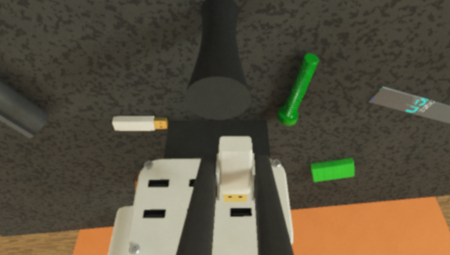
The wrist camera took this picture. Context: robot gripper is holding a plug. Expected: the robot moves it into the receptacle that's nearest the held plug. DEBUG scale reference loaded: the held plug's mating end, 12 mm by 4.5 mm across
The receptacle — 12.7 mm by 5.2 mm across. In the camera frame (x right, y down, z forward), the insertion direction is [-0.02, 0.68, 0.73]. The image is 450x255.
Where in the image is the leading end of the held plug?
(235, 197)
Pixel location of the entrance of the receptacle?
(240, 212)
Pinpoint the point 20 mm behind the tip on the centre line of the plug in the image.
(235, 178)
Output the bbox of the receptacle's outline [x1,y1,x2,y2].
[229, 207, 252, 216]
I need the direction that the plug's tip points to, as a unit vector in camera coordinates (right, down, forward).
[-0.01, 0.68, 0.73]
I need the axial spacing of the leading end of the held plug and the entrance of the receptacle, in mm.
24.2 mm
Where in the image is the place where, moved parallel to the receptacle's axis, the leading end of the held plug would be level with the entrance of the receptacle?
(234, 216)
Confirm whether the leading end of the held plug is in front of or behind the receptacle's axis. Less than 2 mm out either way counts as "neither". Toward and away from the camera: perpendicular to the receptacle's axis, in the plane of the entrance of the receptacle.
In front
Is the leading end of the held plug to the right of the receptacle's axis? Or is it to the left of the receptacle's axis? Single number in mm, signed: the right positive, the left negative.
-3.4
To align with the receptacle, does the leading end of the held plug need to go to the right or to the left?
Right
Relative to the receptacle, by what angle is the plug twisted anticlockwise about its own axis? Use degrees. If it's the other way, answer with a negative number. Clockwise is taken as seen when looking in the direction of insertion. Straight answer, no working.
-1
